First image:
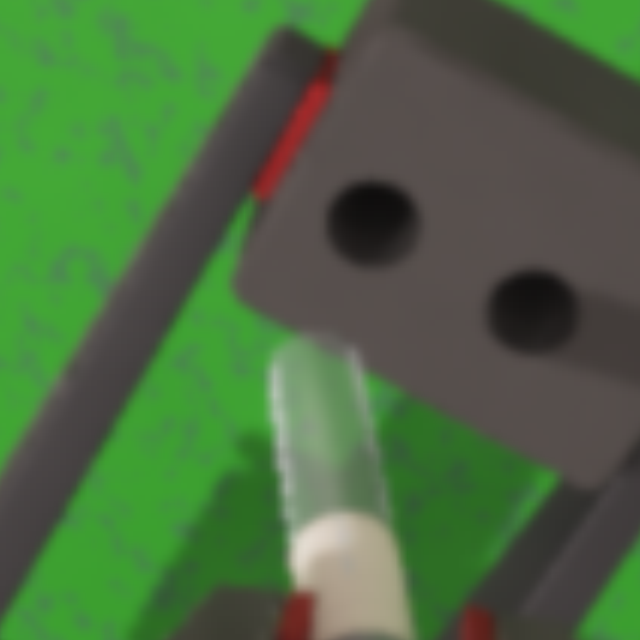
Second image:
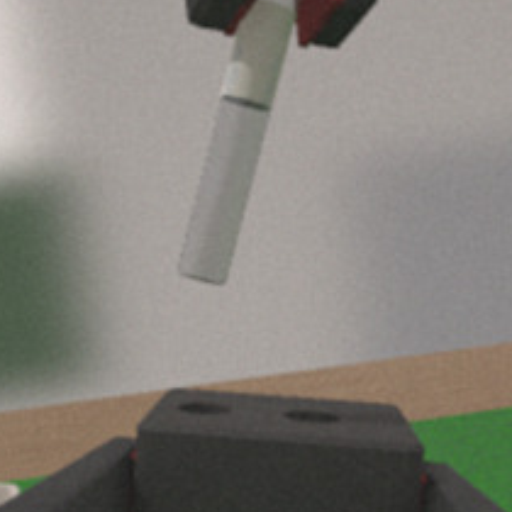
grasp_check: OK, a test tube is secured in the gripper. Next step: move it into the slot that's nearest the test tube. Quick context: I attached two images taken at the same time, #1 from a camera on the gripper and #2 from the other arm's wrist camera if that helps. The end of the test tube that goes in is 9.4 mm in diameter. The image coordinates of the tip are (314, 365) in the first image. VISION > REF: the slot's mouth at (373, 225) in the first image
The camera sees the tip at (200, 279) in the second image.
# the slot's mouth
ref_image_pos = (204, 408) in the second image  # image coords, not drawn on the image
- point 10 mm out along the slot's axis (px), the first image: (367, 260)
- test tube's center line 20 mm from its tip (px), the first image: (331, 476)
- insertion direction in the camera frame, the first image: [0.12, -0.47, 0.88]
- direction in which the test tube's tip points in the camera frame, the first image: [-0.06, -0.54, 0.84]
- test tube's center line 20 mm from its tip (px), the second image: (228, 172)
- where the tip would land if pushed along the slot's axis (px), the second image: (193, 414)
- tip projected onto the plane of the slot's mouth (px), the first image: (334, 264)
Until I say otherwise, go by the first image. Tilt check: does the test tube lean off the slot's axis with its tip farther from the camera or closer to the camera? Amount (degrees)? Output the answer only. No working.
3 degrees closer
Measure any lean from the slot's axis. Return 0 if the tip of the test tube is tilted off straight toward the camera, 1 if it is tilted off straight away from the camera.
0
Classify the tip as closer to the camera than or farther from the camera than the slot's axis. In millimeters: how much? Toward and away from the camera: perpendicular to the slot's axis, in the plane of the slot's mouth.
5.7 mm farther
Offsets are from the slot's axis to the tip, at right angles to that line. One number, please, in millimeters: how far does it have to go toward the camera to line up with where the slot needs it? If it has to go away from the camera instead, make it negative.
+5.7 mm
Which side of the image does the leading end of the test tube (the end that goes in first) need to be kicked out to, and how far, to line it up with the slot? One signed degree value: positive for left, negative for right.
-11°
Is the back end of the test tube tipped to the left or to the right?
right
